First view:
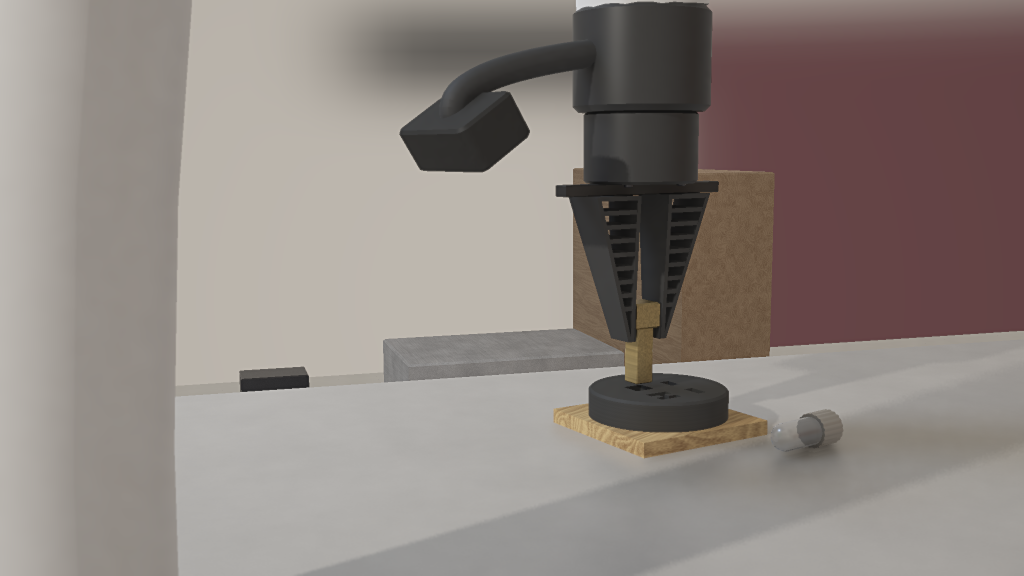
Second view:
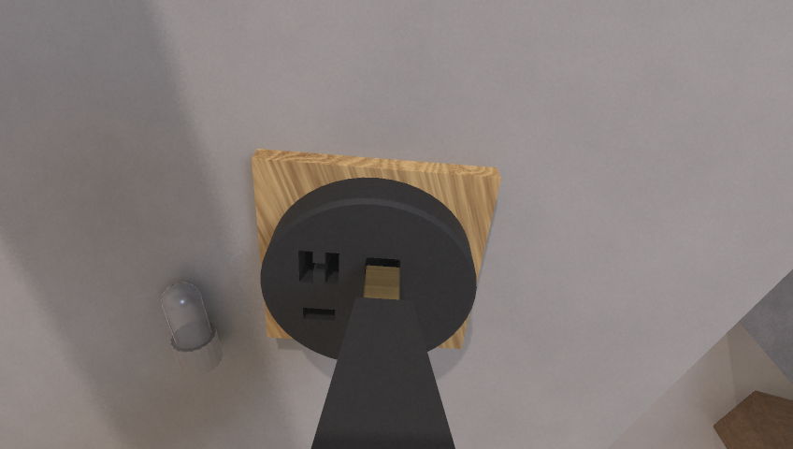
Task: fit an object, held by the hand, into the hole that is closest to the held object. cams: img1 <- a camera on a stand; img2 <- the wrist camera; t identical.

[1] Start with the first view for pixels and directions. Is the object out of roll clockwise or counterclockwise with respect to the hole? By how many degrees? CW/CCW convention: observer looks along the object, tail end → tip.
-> 0 deg
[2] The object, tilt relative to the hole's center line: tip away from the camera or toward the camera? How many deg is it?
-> 0 deg
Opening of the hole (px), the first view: (638,387)
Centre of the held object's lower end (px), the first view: (638,381)
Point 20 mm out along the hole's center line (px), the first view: (639,351)
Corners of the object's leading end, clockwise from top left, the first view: (625,381), (640,379), (651,382), (636,384)
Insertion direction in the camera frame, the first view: [0.01, 0.99, 0.14]
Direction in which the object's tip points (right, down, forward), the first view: [0.00, 0.99, 0.14]
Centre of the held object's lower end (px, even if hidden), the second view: (381,278)
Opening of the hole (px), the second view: (382,272)
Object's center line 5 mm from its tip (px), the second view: (381,288)
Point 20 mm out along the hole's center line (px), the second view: (380,314)
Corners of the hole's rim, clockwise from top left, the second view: (365,257), (400,259), (397,286), (364,284)
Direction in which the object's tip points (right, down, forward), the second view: [0.00, -0.55, 0.84]
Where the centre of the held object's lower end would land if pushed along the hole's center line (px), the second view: (382,271)
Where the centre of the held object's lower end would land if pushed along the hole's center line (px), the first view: (638,387)
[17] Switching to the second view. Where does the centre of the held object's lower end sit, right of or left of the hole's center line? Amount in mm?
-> 0.0 mm
